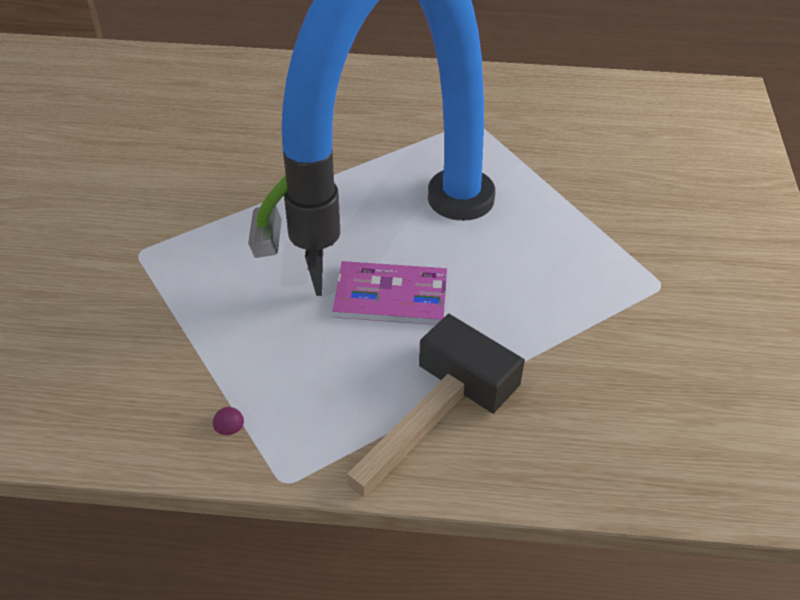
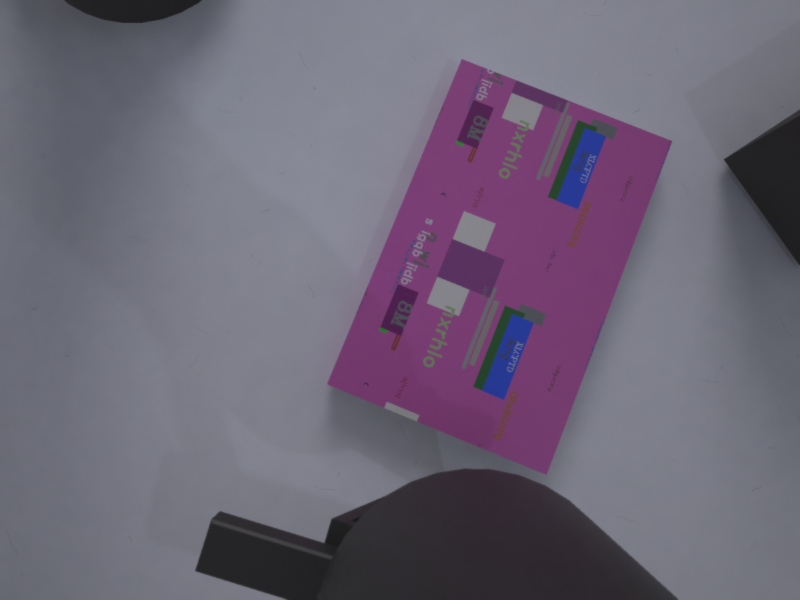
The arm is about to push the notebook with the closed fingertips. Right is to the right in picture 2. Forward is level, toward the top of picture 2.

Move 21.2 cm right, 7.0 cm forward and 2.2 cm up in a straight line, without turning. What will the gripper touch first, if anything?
The notebook
